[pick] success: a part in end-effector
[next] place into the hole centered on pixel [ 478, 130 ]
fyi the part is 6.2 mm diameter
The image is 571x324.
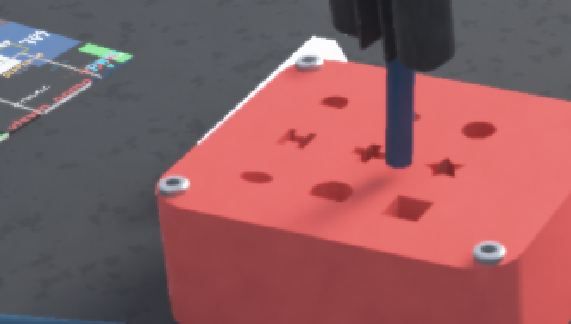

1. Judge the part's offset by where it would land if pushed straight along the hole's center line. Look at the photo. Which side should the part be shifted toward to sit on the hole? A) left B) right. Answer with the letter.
B
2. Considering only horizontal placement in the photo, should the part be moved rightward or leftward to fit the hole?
It should be moved rightward.
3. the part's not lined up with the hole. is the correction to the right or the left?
to the right
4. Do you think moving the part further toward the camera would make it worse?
Yes
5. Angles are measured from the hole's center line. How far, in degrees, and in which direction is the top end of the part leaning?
4° to the right
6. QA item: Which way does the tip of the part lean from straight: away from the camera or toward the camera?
The tip leans 4° away from the camera.
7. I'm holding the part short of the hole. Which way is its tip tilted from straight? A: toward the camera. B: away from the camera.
B
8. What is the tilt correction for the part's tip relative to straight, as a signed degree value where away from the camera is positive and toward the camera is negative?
-4°
